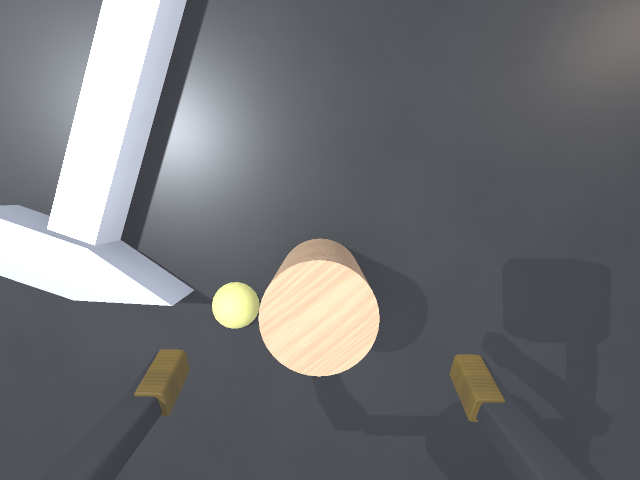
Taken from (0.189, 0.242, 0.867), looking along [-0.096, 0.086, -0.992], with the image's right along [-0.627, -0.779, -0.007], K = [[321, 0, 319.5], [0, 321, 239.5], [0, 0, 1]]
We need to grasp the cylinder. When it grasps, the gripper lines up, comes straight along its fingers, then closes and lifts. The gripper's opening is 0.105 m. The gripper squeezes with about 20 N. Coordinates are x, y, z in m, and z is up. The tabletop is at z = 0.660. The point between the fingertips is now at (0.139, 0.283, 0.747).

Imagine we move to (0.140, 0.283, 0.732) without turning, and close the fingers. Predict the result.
It slips out of the fingers as they lift.

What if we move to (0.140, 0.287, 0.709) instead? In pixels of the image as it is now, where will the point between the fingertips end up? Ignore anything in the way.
(313, 329)

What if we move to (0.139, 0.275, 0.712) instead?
(332, 318)

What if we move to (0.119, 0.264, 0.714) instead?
(376, 337)

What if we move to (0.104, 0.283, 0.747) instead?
(373, 426)

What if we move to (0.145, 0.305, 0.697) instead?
(283, 332)

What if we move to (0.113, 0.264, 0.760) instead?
(406, 401)

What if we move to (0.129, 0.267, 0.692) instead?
(355, 310)

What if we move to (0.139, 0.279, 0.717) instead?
(326, 327)
